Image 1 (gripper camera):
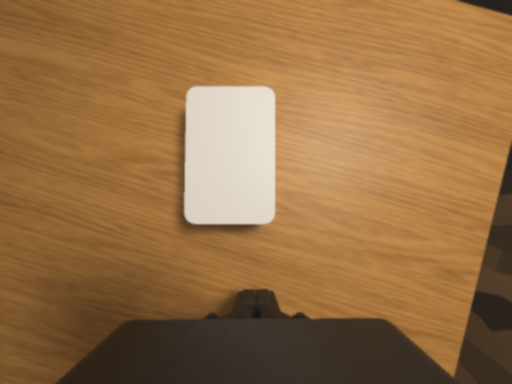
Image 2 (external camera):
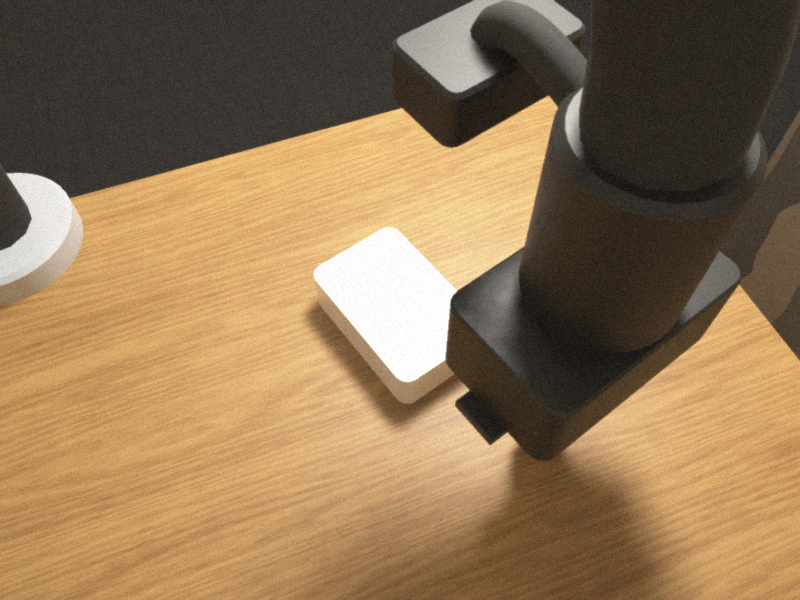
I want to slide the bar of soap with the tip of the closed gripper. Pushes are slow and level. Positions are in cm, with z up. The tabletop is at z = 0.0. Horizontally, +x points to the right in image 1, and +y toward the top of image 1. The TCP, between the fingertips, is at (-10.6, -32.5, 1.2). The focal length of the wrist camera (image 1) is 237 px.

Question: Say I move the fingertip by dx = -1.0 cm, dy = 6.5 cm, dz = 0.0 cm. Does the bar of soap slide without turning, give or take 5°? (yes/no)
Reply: yes
